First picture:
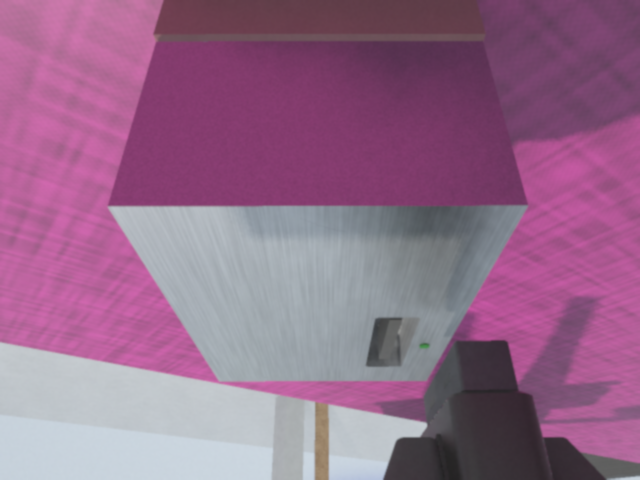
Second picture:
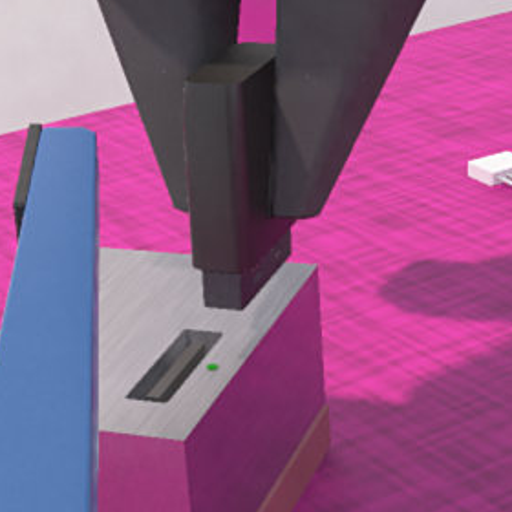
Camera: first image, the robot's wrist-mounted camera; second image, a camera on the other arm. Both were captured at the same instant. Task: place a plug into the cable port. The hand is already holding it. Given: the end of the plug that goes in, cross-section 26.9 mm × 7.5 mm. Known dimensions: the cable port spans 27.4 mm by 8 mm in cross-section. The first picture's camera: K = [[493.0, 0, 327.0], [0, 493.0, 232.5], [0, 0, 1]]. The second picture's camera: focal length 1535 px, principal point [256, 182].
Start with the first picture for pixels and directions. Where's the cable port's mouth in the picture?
[389, 345]
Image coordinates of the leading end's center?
[459, 371]
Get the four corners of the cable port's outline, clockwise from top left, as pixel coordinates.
[375, 317], [421, 317], [401, 366], [365, 366]
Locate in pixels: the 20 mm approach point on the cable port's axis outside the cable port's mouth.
[398, 454]
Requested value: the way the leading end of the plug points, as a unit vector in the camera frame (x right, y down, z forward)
[-0.01, -0.83, 0.56]
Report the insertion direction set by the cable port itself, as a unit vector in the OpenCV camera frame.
[0.00, -0.84, 0.54]
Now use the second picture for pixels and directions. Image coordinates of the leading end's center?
[249, 279]
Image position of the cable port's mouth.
[176, 364]
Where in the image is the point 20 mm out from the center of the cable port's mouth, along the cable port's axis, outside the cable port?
[166, 259]
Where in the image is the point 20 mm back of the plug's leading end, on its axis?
[243, 174]
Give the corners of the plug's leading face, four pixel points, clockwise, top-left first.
[255, 250], [293, 254], [243, 311], [202, 307]
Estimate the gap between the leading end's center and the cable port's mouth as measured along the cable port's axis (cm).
1.01
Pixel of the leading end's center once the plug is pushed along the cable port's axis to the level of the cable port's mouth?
[253, 330]
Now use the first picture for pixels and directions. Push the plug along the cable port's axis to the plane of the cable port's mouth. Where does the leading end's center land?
[451, 312]
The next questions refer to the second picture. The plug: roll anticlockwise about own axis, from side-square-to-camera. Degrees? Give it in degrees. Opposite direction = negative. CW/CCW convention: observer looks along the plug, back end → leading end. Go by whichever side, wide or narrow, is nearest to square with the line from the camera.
-21
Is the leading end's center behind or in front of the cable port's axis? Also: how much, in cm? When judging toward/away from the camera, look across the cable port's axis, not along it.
1.09 cm behind
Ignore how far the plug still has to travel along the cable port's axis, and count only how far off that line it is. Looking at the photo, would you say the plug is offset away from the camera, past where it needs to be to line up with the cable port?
Yes
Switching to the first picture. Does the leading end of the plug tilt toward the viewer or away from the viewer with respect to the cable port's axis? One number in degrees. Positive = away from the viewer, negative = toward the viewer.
1
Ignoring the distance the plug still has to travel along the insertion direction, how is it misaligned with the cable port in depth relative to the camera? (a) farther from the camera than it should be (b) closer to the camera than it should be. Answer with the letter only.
b
